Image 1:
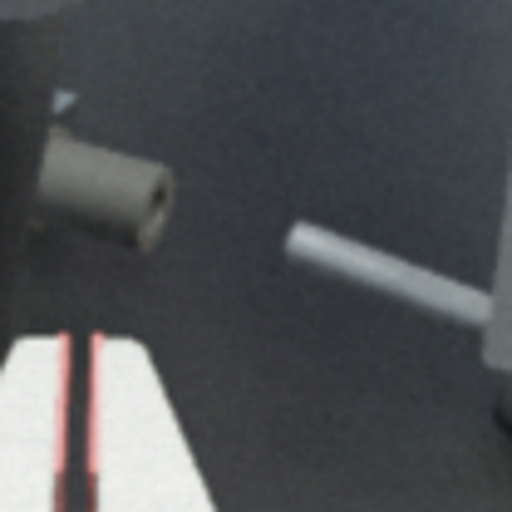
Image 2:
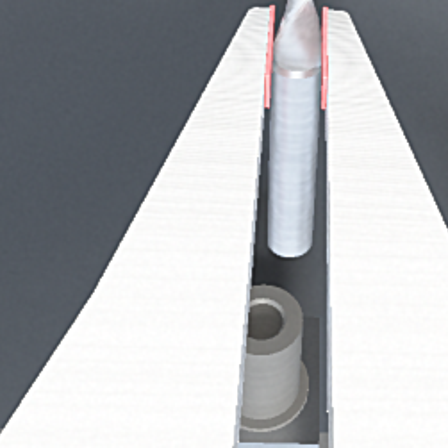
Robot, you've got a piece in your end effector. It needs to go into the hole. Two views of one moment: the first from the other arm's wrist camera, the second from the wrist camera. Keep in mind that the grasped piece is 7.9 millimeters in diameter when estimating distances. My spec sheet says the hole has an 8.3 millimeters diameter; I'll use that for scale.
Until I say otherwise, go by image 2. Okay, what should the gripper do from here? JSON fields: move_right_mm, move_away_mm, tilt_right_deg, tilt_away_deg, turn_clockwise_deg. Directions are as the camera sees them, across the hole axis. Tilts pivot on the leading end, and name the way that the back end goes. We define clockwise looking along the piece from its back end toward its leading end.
{"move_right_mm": -4.8, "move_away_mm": 4.4, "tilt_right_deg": 0, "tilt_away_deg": -5, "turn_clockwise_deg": 0}
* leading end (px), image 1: (290, 241)
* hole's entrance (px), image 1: (156, 210)
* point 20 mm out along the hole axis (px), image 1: (256, 239)
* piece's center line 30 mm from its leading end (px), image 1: (446, 303)
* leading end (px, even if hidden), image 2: (289, 243)
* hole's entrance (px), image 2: (262, 318)
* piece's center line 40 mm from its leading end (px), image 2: (297, 49)
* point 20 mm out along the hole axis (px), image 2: (262, 251)
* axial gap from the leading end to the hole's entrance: 27.5 mm
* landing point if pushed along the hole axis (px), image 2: (286, 338)
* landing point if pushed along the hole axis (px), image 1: (148, 200)
